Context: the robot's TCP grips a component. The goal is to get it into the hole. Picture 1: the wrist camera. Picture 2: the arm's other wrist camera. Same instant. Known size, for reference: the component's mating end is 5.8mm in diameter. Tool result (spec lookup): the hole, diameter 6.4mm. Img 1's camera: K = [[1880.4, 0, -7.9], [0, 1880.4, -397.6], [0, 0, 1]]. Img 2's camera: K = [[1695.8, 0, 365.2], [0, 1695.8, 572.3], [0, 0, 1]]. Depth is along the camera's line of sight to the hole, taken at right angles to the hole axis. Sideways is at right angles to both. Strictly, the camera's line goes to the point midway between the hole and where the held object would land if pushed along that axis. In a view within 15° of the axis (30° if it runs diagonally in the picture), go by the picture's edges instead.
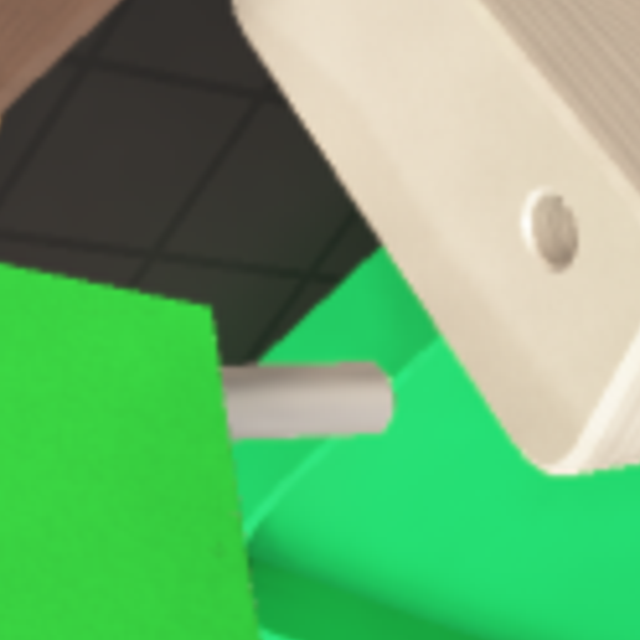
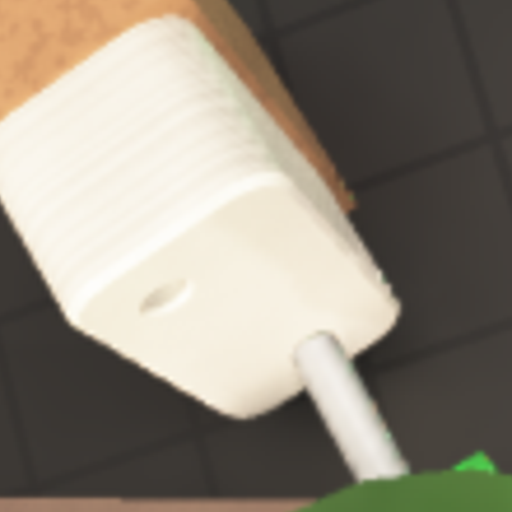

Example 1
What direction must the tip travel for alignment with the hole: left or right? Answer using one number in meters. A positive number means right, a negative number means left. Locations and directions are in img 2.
-0.0120
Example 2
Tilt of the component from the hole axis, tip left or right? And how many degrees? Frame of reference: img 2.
right, 3 degrees
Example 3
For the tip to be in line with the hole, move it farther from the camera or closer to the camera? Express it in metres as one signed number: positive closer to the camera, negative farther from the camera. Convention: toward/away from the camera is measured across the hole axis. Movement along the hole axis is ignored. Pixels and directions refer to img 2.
-0.0071
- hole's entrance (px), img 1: (549, 230)
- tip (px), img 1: (380, 397)
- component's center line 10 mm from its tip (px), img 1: (283, 400)
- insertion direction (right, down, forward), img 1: [0.91, 0.06, 0.41]
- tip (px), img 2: (310, 340)
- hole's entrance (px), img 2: (166, 298)
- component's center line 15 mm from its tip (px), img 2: (371, 454)
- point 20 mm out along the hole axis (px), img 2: (246, 436)
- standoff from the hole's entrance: 0.0163 m
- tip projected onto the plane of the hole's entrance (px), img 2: (241, 225)
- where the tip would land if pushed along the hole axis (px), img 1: (529, 376)
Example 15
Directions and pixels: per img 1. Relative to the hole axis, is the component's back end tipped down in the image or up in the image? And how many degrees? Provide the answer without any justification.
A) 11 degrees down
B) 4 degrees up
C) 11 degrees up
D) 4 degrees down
B
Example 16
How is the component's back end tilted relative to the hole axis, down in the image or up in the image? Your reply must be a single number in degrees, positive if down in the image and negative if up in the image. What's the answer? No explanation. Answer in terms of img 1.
-4
